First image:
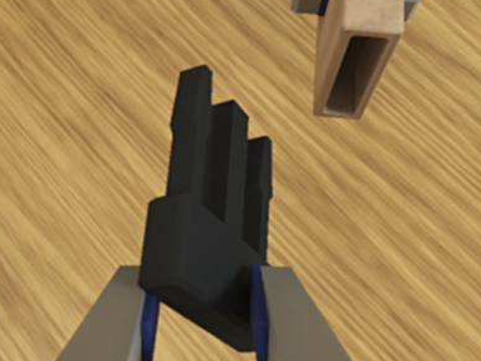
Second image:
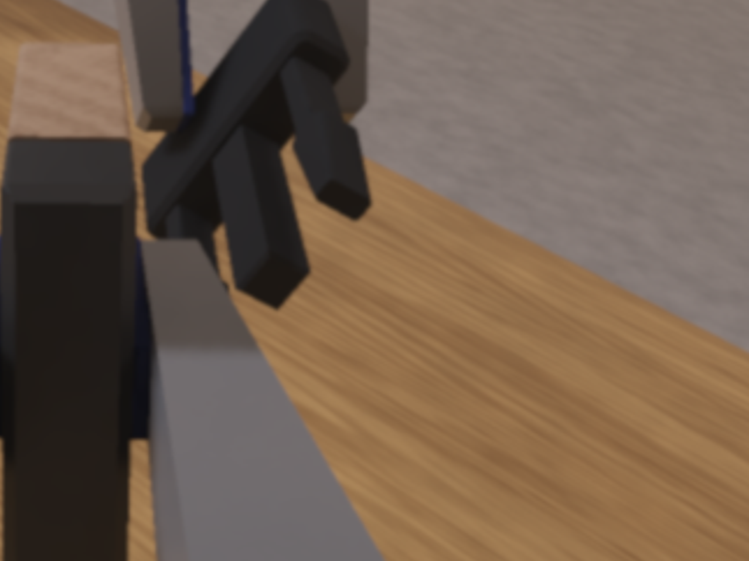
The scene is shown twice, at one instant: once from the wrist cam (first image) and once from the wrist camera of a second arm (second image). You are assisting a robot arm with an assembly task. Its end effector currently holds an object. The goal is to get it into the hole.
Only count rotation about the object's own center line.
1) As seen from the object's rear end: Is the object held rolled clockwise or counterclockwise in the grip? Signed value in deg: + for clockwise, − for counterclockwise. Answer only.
-30.4
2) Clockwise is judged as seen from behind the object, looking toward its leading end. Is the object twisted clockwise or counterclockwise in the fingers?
Counterclockwise
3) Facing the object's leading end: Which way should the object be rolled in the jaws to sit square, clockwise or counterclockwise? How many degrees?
30.4° counterclockwise
